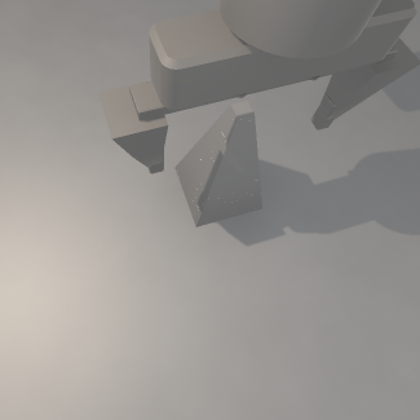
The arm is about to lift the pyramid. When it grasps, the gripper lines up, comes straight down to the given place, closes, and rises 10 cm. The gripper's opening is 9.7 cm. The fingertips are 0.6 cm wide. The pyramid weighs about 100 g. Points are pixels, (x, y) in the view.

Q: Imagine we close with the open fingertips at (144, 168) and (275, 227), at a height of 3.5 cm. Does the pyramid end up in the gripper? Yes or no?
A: No
